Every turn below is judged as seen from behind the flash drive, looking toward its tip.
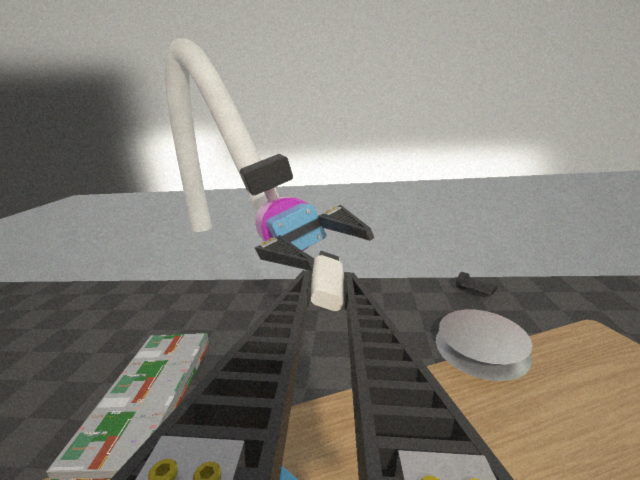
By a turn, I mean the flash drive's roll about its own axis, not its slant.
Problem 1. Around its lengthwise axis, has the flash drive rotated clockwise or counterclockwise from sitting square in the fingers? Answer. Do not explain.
clockwise
